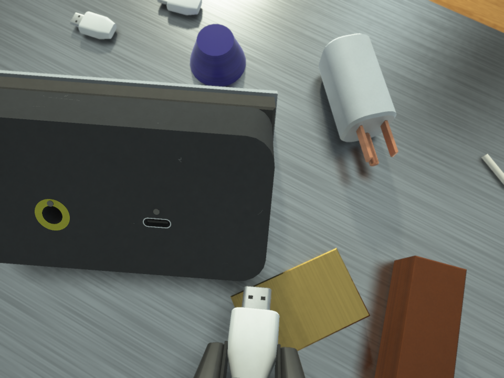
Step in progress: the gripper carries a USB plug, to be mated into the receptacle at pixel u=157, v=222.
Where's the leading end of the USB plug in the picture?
(257, 288)

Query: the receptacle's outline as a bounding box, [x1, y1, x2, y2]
[143, 218, 170, 227]

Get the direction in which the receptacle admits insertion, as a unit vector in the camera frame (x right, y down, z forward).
[0.03, -0.38, 0.92]

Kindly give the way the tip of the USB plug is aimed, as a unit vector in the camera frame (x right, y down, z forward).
[0.10, -0.83, 0.55]

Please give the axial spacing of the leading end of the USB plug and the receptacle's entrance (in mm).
15

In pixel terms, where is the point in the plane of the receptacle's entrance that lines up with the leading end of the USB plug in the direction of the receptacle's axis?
(258, 260)

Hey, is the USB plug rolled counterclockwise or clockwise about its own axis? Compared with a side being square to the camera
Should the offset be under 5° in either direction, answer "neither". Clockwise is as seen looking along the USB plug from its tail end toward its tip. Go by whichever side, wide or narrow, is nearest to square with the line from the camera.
neither

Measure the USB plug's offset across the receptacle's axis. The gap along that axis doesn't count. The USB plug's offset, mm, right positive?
35 mm

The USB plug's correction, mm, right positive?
-35 mm

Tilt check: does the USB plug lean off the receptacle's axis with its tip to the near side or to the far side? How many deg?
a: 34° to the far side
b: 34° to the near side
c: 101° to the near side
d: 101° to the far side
b

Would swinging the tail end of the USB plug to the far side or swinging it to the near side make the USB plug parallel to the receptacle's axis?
Near side

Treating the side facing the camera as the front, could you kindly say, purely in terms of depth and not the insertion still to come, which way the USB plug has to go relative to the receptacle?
Toward the front
